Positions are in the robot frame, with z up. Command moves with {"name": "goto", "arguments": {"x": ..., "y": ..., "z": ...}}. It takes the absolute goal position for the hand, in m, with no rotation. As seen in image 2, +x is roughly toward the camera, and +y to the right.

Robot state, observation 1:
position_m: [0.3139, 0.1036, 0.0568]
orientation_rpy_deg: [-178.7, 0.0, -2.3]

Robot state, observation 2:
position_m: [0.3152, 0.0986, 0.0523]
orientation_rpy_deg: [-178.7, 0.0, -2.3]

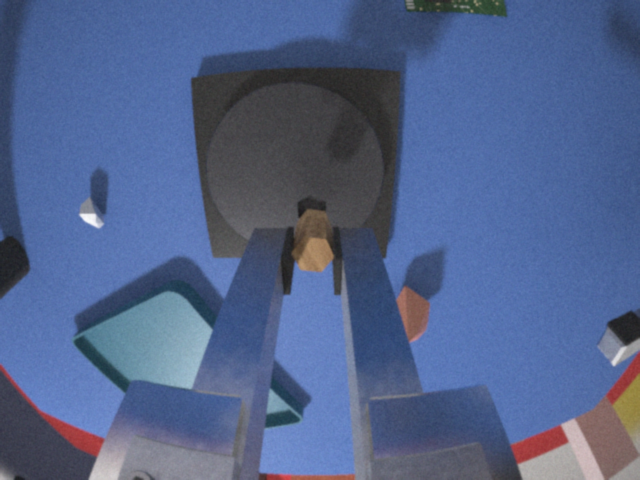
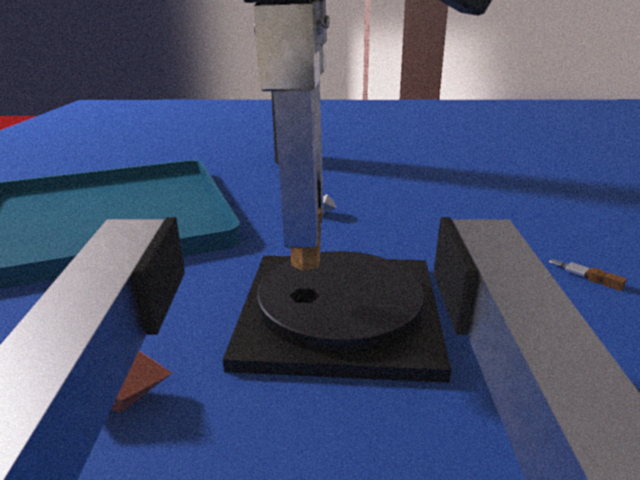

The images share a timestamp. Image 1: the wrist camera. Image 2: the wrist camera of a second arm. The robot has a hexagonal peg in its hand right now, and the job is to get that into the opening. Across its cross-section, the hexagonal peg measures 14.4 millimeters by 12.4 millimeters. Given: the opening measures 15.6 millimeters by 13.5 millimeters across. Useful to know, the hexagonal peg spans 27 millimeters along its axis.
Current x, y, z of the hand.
[0.3152, 0.0986, 0.0523]
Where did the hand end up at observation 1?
[0.3139, 0.1036, 0.0568]
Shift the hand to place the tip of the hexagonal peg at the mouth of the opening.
{"name": "goto", "arguments": {"x": 0.3136, "y": 0.0976, "z": 0.0331}}
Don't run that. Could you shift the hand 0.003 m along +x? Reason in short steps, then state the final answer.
Now at [0.3152, 0.0986, 0.0523]
Move by [0.0030, 0.0000, 0.0000]
x: 0.3152 + 0.0030 = 0.3182
y: 0.0986 + 0.0000 = 0.0986
z: 0.0523 + 0.0000 = 0.0523
=> {"name": "goto", "arguments": {"x": 0.3182, "y": 0.0986, "z": 0.0523}}
